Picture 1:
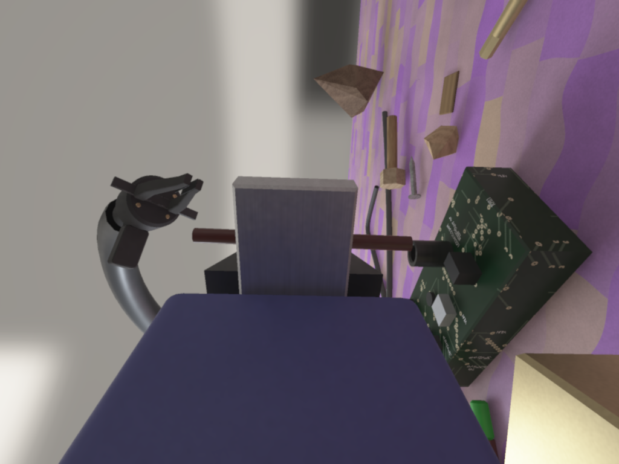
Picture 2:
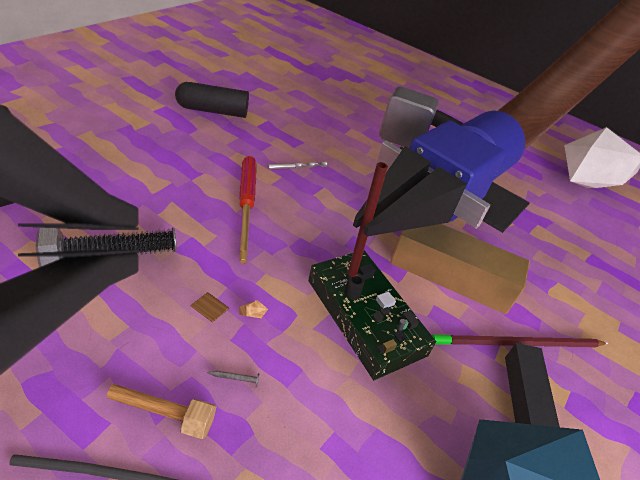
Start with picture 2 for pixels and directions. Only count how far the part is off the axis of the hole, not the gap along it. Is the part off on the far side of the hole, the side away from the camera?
Yes
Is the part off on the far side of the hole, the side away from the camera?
Yes
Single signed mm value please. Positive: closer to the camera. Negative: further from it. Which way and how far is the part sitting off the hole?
-2.4
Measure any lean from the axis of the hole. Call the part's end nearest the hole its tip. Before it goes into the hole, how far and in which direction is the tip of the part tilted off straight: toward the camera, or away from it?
2° away from the camera
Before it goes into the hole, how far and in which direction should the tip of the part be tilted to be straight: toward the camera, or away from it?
2° toward the camera
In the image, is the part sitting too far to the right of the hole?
No
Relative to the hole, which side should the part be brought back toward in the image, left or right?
Right
